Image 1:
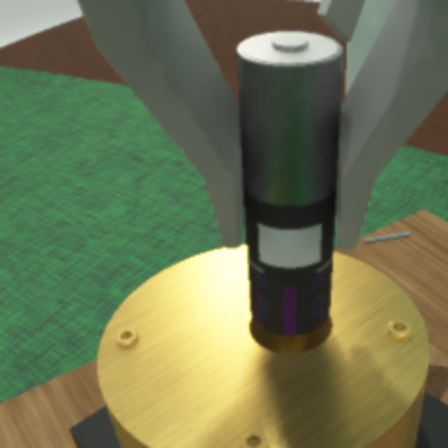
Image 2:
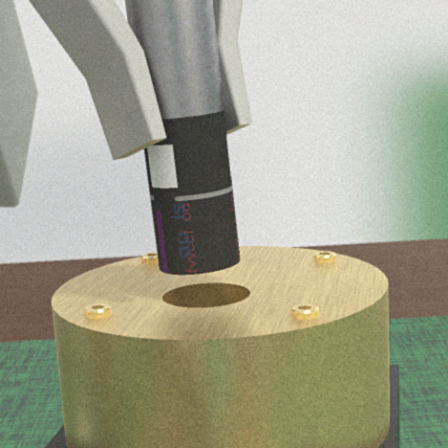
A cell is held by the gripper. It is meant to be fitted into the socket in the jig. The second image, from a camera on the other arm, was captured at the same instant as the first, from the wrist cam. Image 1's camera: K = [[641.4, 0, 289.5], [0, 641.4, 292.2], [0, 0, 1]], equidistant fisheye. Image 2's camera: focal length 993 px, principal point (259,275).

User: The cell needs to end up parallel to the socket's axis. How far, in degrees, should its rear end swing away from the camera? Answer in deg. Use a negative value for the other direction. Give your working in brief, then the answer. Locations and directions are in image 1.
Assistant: Lower end at (289,308)
50 mm back along its center line: (289,134)
If it were straight, that would be at (282,129)
The difference has a component of 4.7 px towards the camera
At about 1.88 px/mm, that's 4.7 / 1.88 = 2.5 mm
Its rear end leans asin(2.5 / 50) = 3° that way, so its lower end points away from the camera
Answer: +3
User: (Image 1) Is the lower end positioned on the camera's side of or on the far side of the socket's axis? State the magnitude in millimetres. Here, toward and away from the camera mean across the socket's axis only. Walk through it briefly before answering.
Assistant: Image 1: lower end at (289,308), socket at (290,324)
Image 2: lower end at (200,265), socket at (206,294)
Let g be the gap along the axis, d the offset away from image 1's camera, and s the offset to the right in image 1
s ≈ 0.0 mm
In image 1 it looks 4.2 mm out along the axis: 0.75 g + 0.66 d = 4.2
In image 2 it looks 7.6 mm out along the axis: 0.96 g - 0.23 d - 0.15 s = 7.6
Solving: g = 7.4 mm, d = -2.1 mm
Answer: Camera's side, 2.1 mm
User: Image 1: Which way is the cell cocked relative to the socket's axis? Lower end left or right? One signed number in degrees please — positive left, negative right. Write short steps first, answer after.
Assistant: Lower end at (289,308)
50 mm back along its center line: (289,134)
If it were straight, that would be at (282,129)
The difference has a component of 7.2 px right
At about 4.67 px/mm, that's 7.2 / 4.67 = 1.5 mm
Its rear end leans asin(1.5 / 50) = 2° that way, so its lower end points left
Answer: +2
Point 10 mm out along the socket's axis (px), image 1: (289,295)
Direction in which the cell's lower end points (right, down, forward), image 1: [0.00, 0.75, 0.66]
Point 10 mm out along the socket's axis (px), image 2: (204,257)
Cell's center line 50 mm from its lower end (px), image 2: (176,67)
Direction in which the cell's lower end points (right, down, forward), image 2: [0.10, 0.97, 0.24]
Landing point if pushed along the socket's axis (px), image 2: (201,293)
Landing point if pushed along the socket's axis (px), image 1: (290,329)
